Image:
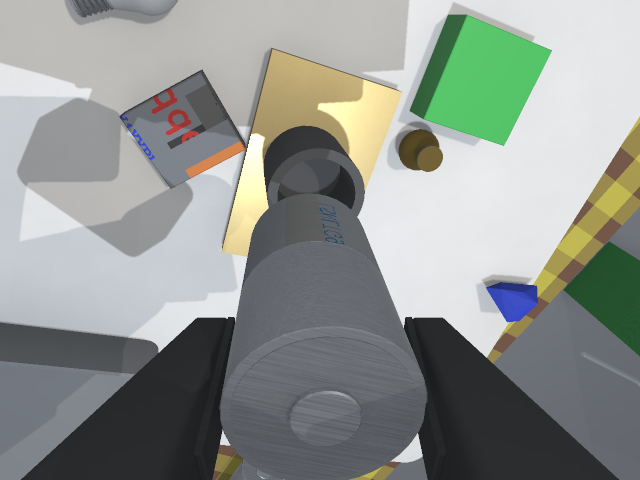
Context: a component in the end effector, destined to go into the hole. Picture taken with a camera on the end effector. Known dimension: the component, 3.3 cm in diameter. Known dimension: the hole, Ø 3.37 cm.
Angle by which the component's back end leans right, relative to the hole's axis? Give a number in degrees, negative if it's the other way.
-4

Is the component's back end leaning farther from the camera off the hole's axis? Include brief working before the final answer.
Tip at (308, 248)
50 mm back along its center line: (320, 367)
If it were straight, that would be at (344, 376)
The difference has a component of 15.7 px closer to the camera
At about 4.03 px/mm, that's 15.7 / 4.03 = 3.9 mm
Its back end leans asin(3.9 / 50) = 4° that way, so its tip points farther from the camera
Answer: No

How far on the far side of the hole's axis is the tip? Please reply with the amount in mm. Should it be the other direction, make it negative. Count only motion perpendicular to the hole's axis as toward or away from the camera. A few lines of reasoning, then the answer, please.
Tip at (308, 248), hole at (316, 196)
Gap along the axis ≈ 64.0 mm
Pushed straight in, it lands at (288, 174)
Its miss has a component of 30.1 px closer to the camera
Scale that way ≈ 2.24 px/mm
Offset = 30.1 / 2.24 = 13.4 mm
Answer: -13.4

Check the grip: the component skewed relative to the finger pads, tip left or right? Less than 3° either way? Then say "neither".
Left

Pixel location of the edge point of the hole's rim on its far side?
(327, 229)

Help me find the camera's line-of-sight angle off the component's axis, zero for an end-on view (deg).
26

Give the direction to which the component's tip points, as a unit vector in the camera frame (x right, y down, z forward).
[-0.07, -0.41, 0.91]

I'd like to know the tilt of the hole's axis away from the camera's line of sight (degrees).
23

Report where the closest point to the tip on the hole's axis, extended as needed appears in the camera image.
(348, 276)
